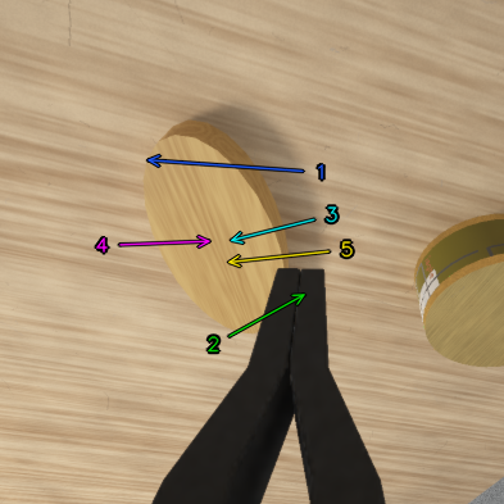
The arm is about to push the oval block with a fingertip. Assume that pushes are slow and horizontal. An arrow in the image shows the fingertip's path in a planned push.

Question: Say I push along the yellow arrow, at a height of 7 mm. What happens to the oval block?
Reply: It slides, and turns clockwise by about 15° (seen from above).

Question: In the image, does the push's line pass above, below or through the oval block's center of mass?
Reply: Below it

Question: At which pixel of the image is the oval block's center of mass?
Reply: (225, 243)

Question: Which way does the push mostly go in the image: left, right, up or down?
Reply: left

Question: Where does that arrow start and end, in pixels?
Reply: From (328, 251) to (229, 262)
